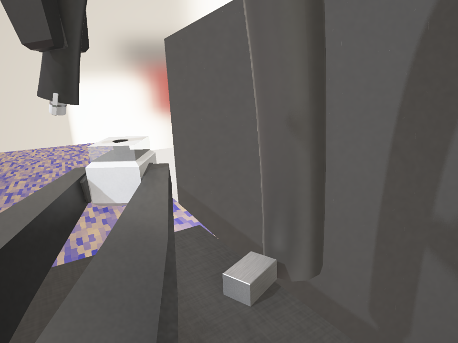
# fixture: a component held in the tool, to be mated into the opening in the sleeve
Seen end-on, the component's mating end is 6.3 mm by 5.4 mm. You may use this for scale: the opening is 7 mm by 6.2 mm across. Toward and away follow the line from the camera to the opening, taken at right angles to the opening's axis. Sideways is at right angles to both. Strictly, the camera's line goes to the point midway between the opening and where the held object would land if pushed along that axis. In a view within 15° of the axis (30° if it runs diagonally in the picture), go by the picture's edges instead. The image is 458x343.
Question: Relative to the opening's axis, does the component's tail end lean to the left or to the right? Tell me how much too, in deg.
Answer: 14° right
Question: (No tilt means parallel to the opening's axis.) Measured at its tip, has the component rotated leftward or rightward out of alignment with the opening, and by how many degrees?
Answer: Leftward, 14°
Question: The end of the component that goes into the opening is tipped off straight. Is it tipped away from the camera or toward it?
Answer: away
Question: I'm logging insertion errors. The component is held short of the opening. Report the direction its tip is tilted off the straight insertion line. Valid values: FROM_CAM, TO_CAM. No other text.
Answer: FROM_CAM
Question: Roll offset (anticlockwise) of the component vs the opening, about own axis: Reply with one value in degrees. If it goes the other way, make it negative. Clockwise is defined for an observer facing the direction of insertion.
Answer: 12
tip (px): (57, 113)
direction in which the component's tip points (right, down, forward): [-0.28, 0.89, 0.37]
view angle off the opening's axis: 80°
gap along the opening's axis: 12.4 mm
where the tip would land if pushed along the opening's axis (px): (64, 146)
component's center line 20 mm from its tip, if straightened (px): (45, 54)
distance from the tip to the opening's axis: 20.0 mm
